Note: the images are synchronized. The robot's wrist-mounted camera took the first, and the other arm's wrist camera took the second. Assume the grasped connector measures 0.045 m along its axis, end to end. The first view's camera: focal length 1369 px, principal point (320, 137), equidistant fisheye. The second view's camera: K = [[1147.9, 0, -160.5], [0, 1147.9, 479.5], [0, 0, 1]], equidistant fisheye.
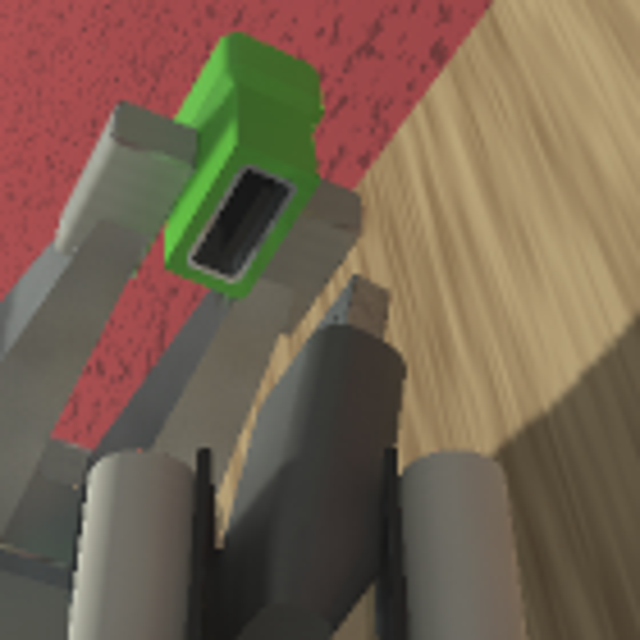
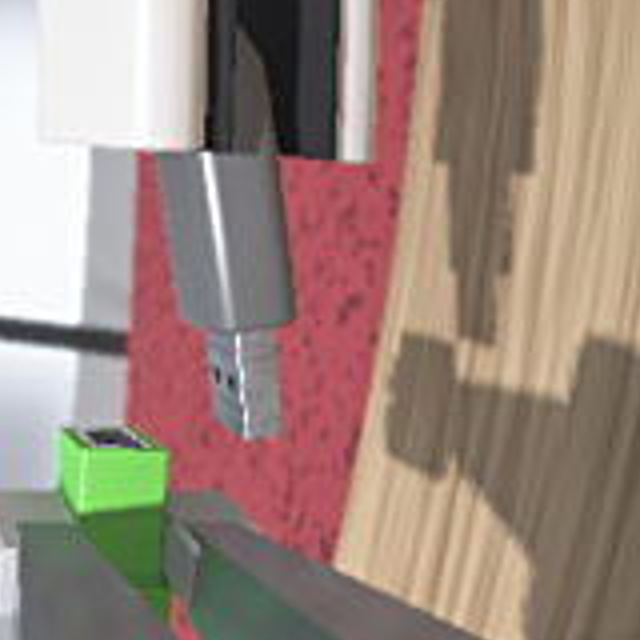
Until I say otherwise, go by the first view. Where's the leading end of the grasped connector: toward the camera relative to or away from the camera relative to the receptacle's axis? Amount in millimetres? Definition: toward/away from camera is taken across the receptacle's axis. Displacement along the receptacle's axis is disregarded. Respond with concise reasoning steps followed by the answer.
The first view: tip at (346, 320), receptacle at (240, 224)
The second view: tip at (248, 426), receptacle at (111, 438)
Let g be the gap along the axis, d the offset away from the first view's camera, and s the offset to the right in the first view
s ≈ 10.0 mm
In the first view it looks 10.5 mm out along the axis: 0.55 g + 0.83 d - 0.05 s = 10.5
In the second view it looks 2.0 mm out along the axis: 0.99 g - 0.1 d + 0.1 s = 2.0
Solving: g = 2.2 mm, d = 11.8 mm
So: away, 11.8 mm
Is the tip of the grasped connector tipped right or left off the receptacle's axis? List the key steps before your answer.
Tip at (346, 320)
30 mm back along its center line: (304, 518)
If it were straight, that would be at (374, 524)
The difference has a component of 69.4 px left
At about 11.34 px/mm, that's 69.4 / 11.34 = 6.1 mm
Its back end leans asin(6.1 / 30) = 12° that way, so its tip points right
So: right
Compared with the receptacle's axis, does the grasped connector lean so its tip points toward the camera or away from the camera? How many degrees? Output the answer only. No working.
away, 2°
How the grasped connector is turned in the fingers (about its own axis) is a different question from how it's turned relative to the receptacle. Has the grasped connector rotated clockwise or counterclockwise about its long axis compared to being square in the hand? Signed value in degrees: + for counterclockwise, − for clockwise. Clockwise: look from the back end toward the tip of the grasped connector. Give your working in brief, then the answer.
Across its tip, its midline runs from (327, 310) to (364, 329)
Square in the fingers, that would run from (324, 318) to (367, 321)
So it's rolled about 28° clockwise
So: -28
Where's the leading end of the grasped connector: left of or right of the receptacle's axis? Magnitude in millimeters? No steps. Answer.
right, 10.0 mm
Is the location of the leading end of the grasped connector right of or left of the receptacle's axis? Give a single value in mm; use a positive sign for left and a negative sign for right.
-10.0
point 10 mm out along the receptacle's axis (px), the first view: (242, 282)
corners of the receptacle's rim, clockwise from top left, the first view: (246, 167), (292, 187), (234, 279), (190, 261)
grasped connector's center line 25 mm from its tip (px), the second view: (221, 200)
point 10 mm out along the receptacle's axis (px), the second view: (114, 349)
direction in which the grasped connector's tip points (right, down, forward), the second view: [0.19, 0.95, 0.26]
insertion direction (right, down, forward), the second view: [-0.01, 0.98, 0.19]
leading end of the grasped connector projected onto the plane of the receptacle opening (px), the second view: (247, 447)
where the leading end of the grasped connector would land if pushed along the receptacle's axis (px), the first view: (344, 307)
